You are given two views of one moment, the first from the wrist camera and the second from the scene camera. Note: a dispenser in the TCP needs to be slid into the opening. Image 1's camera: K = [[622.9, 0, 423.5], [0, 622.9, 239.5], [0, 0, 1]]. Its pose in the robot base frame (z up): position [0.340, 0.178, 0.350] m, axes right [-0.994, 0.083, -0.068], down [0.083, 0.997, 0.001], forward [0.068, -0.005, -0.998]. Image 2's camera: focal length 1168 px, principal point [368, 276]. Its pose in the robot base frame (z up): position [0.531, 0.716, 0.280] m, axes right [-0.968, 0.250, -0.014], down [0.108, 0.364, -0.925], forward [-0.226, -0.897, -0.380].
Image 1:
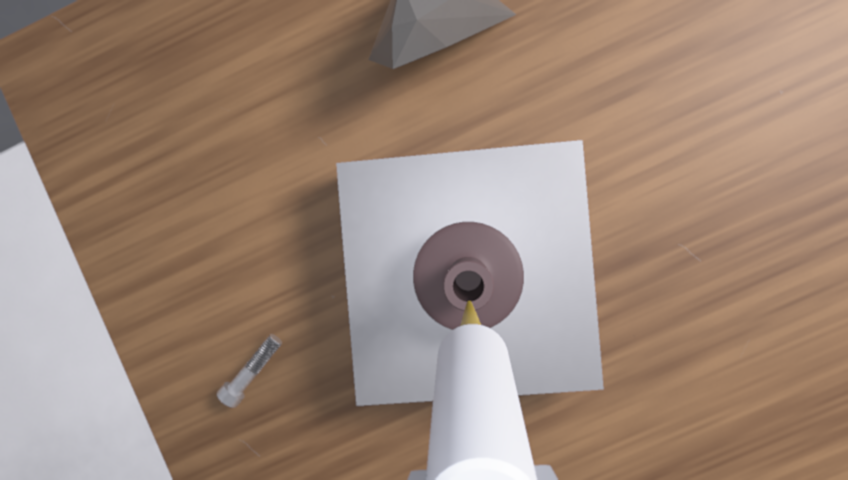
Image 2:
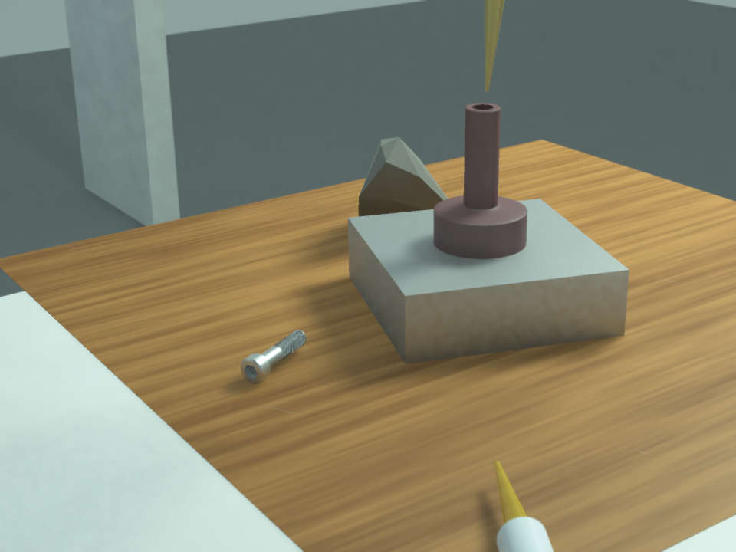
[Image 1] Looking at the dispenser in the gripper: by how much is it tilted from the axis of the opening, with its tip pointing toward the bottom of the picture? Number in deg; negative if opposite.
-10
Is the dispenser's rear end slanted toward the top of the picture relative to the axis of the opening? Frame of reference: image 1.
no
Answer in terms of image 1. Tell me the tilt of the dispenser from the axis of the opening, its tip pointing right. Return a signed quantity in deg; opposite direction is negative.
-1
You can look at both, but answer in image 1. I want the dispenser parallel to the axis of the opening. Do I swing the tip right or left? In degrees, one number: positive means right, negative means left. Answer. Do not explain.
1
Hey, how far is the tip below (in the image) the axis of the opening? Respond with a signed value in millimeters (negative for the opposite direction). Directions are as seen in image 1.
5
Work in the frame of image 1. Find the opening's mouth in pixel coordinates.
[468, 286]
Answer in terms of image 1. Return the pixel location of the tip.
[469, 303]
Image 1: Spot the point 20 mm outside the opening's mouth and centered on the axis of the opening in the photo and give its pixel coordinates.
[468, 291]
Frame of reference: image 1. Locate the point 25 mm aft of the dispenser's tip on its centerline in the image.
[470, 327]
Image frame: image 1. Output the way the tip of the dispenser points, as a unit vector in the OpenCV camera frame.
[0.05, -0.17, 0.98]
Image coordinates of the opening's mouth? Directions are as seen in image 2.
[482, 107]
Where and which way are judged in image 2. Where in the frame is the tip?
[486, 90]
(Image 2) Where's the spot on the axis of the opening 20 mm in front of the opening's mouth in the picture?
[483, 65]
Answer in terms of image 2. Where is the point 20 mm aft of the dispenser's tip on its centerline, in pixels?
[489, 50]
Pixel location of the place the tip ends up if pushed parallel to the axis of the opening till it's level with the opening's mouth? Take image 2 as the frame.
[486, 109]
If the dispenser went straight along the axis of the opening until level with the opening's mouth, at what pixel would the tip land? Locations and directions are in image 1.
[469, 301]
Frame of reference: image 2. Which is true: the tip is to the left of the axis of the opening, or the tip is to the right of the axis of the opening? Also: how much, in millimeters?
2 mm right
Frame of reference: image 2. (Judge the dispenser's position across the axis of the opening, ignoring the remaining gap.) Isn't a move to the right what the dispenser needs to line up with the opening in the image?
No
